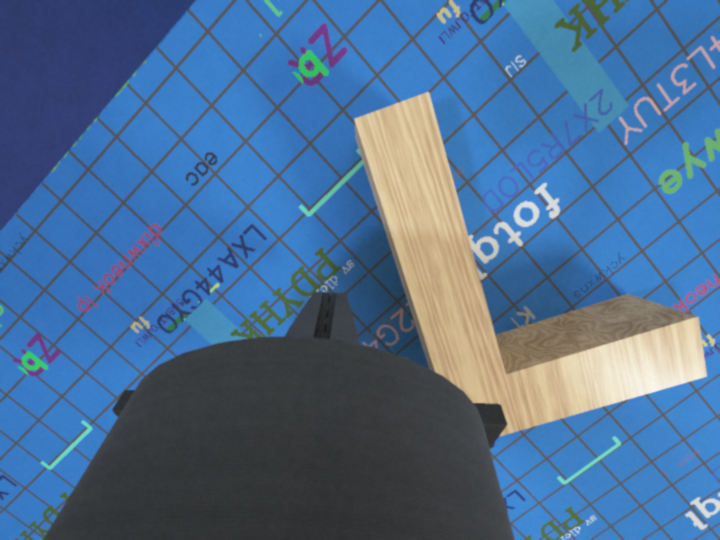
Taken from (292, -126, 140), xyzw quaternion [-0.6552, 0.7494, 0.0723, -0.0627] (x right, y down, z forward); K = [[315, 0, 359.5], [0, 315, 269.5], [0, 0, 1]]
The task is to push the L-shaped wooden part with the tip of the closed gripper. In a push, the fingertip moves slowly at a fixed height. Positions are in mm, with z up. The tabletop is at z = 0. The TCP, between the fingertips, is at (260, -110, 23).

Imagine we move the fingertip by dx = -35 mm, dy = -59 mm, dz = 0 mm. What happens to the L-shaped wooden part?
It slides, and turns counterclockwise by about 15° (seen from above).
